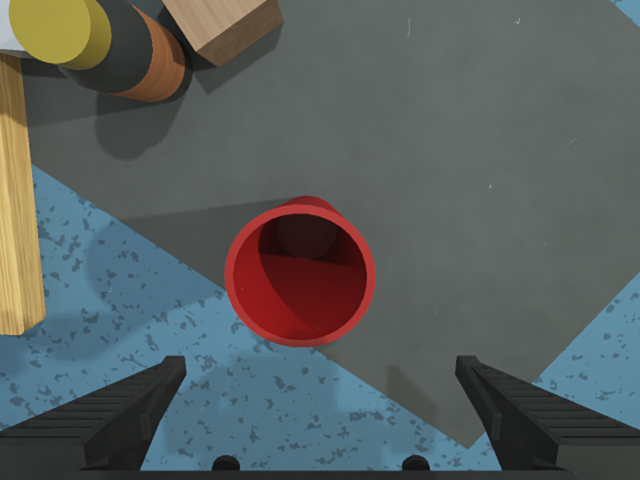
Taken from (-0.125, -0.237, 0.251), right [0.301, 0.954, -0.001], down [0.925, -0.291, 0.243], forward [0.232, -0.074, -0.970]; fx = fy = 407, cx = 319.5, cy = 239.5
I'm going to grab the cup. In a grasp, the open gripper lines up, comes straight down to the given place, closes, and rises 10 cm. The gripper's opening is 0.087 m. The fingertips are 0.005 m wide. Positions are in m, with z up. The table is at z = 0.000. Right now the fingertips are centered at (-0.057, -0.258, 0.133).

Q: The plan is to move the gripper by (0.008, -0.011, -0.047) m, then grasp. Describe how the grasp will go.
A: A finger catches its edge, and pushes it aside.

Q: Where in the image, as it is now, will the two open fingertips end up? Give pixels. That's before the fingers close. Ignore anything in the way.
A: (203, 329) and (400, 329)

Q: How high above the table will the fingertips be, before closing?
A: 0.086 m

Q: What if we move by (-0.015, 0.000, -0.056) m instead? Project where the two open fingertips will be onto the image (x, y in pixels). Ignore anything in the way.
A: (213, 268) and (407, 268)

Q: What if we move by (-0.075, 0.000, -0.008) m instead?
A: (100, 136) and (390, 136)

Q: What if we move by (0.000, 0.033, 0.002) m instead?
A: (282, 340) and (559, 339)

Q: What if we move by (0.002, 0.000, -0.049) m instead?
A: (223, 309) and (420, 309)

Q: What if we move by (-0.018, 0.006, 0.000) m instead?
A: (184, 311) and (462, 311)

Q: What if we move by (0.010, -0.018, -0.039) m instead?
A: (186, 346) and (390, 346)

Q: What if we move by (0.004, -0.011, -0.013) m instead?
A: (174, 363) and (416, 363)

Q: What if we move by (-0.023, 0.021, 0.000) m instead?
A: (223, 282) and (507, 282)
